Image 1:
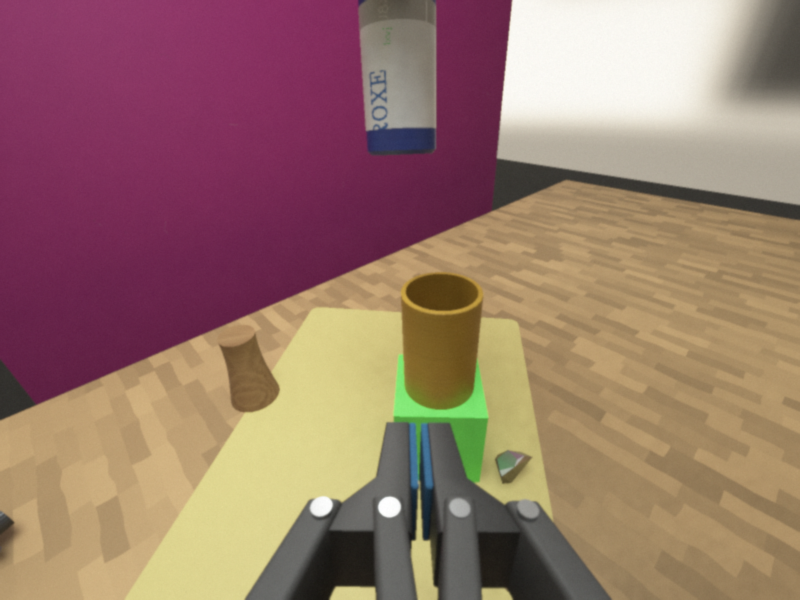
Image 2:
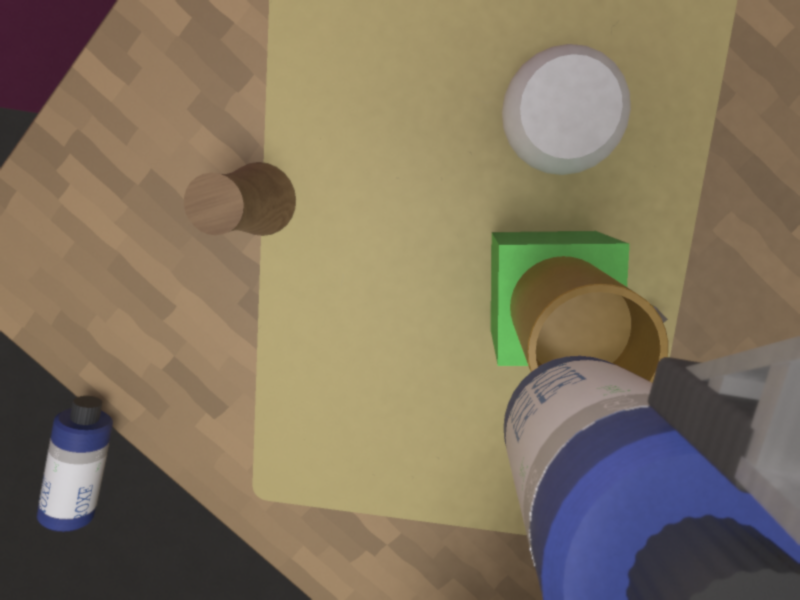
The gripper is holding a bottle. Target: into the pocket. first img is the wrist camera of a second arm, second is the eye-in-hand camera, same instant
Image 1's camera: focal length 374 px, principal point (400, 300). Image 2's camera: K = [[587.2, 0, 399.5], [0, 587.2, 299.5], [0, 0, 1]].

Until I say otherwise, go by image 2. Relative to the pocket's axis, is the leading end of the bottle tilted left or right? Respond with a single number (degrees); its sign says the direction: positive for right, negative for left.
1
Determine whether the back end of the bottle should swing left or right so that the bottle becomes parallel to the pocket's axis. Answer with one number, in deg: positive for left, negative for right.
-1
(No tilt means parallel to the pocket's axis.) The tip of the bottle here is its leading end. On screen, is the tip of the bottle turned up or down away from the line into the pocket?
down
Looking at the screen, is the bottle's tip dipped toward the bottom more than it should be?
Yes
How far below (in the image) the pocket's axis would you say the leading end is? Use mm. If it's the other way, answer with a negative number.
-3.9
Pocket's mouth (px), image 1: (441, 290)
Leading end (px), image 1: (401, 154)
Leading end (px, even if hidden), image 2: (577, 428)
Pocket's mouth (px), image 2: (597, 351)
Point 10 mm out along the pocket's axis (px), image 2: (604, 360)
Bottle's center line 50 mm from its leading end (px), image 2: (640, 508)
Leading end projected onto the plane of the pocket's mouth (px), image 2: (535, 339)
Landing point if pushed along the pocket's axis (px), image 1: (405, 287)
